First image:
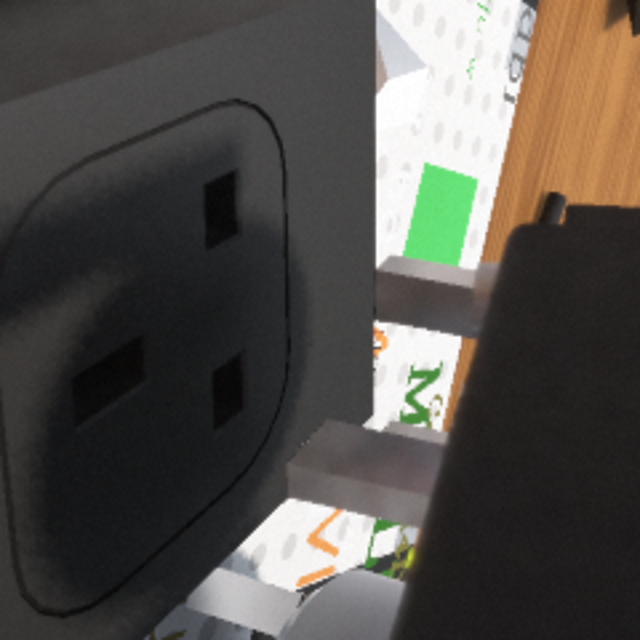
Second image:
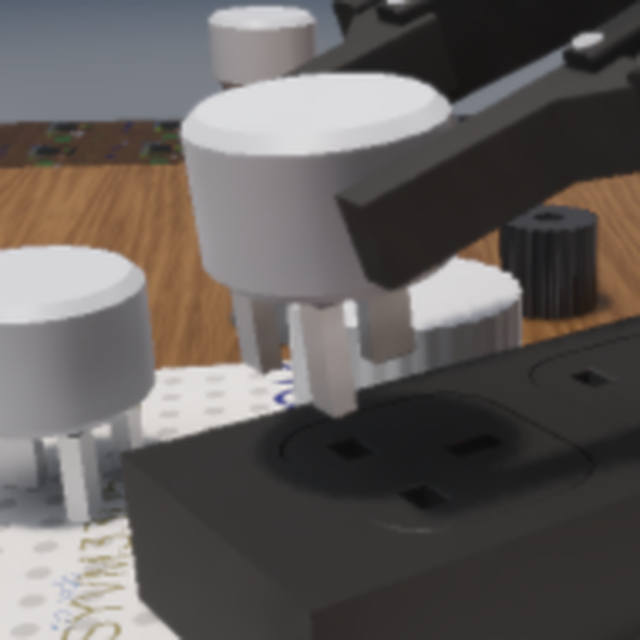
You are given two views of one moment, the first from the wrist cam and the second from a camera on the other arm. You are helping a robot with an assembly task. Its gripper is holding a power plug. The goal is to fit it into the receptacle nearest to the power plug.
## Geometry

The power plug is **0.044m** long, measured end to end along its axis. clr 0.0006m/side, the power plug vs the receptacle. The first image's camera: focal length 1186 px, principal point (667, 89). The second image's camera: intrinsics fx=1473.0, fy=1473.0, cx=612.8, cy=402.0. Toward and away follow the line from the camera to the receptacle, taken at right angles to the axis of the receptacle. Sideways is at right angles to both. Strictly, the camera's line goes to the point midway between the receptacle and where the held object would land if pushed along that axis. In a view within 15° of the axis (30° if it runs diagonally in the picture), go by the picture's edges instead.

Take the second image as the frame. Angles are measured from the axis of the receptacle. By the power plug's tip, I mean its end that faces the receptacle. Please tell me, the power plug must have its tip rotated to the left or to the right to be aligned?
To the left.
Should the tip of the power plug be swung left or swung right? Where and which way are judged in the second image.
It should be swung left.
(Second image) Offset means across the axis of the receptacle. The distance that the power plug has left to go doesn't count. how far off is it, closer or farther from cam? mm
farther, 3.9 mm
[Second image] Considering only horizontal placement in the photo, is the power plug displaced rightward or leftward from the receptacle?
It's displaced leftward.
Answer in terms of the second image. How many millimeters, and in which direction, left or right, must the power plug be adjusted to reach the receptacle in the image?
13.2 mm, right
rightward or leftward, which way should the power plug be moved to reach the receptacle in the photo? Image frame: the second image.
rightward
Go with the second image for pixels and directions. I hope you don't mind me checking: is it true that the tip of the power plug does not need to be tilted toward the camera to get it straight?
No
